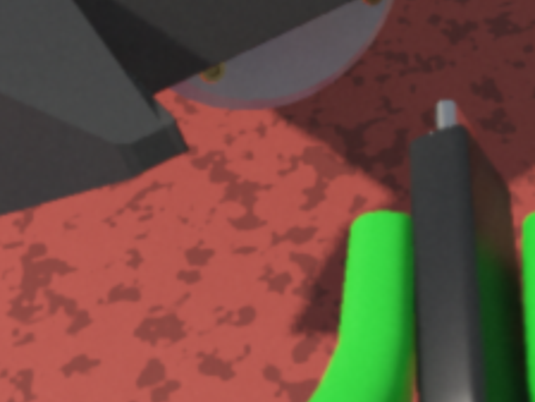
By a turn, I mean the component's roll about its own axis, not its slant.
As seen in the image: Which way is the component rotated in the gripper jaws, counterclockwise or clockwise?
Counterclockwise
